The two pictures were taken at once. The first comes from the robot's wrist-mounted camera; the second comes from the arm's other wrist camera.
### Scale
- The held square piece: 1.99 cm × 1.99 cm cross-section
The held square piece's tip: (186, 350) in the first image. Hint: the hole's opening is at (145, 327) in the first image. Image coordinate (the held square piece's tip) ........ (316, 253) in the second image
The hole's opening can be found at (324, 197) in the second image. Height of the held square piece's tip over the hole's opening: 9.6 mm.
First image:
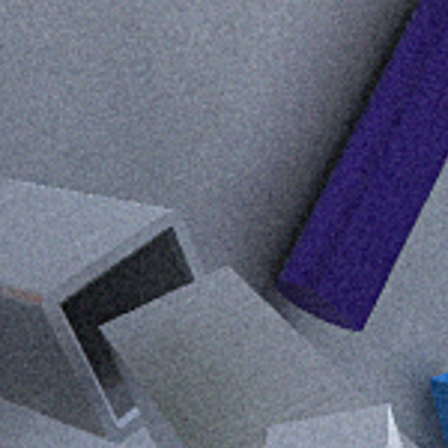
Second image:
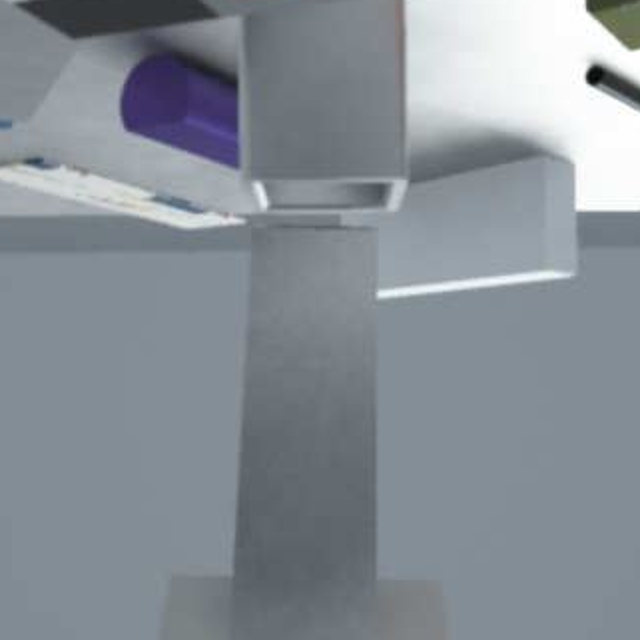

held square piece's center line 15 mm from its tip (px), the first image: (222, 394)
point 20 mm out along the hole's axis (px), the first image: (232, 353)
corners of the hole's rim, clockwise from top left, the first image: (63, 306), (169, 232), (217, 346), (120, 421)
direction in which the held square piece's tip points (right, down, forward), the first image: [-0.47, -0.47, 0.75]
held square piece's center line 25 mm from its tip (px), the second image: (312, 391)
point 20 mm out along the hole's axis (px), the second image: (325, 315)
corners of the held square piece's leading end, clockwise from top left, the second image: (260, 225), (369, 226), (366, 278), (267, 277)
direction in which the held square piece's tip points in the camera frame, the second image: [0.02, -0.93, 0.36]
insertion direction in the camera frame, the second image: [-0.01, -1.00, -0.01]
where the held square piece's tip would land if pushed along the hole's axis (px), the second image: (315, 196)
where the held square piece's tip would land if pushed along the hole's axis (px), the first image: (145, 338)
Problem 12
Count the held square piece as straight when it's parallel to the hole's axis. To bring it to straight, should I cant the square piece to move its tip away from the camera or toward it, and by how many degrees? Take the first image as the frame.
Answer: Tip toward the camera, 13.9°
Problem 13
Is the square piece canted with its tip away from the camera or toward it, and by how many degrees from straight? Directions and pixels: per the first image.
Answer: Tip away from the camera, 13.9°
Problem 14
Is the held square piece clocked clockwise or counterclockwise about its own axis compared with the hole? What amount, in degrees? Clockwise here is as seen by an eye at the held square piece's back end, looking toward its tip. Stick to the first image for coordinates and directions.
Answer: 0.0°
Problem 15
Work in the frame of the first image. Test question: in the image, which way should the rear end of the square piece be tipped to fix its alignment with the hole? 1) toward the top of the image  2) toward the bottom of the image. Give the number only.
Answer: 1
